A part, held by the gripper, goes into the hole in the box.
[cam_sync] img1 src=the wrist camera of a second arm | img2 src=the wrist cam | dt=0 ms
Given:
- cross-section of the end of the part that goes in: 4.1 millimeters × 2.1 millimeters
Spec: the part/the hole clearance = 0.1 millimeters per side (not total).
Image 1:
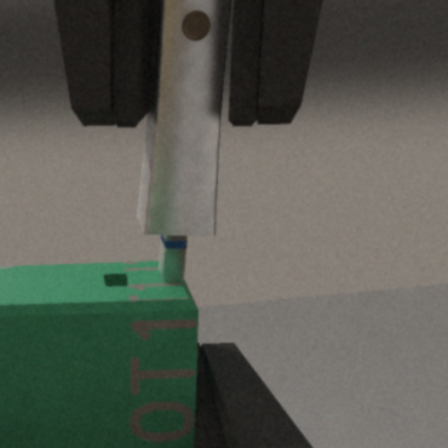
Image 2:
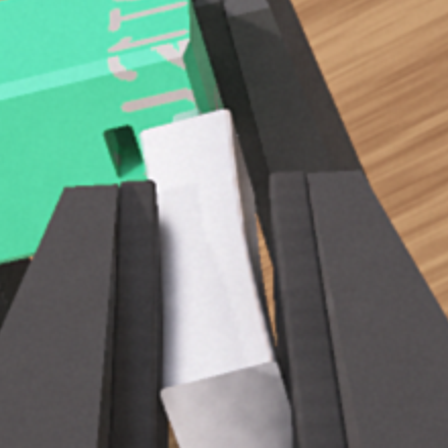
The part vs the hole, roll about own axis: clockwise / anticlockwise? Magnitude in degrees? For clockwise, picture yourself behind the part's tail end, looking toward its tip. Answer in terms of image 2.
1° anticlockwise

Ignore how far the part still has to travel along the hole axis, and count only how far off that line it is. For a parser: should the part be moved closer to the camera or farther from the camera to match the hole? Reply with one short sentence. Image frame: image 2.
It should be moved farther from the camera.

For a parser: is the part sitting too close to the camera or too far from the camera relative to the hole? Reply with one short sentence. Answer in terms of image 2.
It is too close to the camera.

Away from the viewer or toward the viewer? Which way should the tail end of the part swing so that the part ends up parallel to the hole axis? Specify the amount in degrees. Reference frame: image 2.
1° away

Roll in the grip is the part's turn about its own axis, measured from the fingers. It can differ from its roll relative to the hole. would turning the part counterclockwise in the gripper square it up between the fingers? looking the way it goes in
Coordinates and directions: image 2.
no

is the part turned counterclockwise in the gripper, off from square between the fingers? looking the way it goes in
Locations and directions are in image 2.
yes

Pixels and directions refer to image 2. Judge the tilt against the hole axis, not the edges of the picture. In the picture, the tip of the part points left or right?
left

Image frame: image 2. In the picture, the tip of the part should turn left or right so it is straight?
right

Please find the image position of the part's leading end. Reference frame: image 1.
x=171, y=275

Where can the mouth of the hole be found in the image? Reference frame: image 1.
x=116, y=279

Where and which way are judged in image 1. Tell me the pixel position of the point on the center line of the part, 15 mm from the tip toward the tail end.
x=183, y=112

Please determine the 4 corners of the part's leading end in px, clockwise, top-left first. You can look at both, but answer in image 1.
x=158, y=269, x=178, y=269, x=184, y=281, x=163, y=281

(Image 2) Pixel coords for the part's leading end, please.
x=193, y=134

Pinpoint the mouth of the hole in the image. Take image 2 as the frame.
x=124, y=152

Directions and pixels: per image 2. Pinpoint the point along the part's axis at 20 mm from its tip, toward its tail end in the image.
x=214, y=286

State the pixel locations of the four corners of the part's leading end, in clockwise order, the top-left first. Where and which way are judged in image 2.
x=172, y=114, x=199, y=106, x=213, y=154, x=187, y=161

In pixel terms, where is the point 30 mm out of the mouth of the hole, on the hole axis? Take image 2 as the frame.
x=115, y=409

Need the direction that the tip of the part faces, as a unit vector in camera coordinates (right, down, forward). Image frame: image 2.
[-0.10, -0.59, 0.80]

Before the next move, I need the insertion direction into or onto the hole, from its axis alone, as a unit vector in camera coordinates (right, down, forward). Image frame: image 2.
[-0.05, -0.60, 0.80]

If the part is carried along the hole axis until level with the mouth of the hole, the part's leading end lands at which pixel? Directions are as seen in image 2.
x=193, y=132

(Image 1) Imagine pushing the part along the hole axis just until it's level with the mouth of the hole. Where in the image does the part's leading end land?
x=171, y=277

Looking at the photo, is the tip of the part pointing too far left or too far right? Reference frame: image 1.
It's pointing too far left.

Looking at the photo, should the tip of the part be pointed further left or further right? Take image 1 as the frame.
It should be pointed further right.
